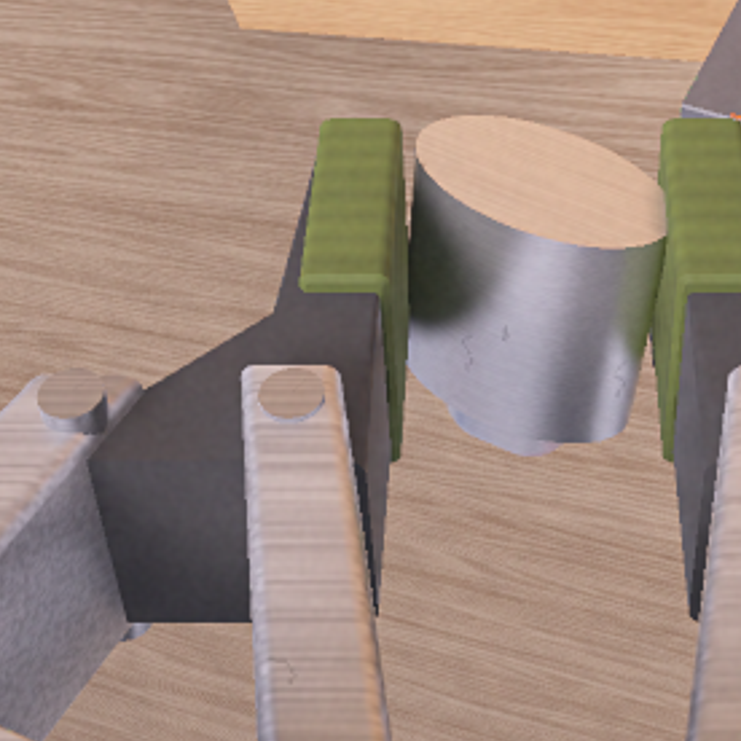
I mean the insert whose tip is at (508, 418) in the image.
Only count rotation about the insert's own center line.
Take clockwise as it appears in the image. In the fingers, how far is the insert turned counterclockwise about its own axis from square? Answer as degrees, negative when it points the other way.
-24
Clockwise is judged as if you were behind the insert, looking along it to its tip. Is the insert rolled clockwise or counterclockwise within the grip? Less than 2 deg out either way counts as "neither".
clockwise
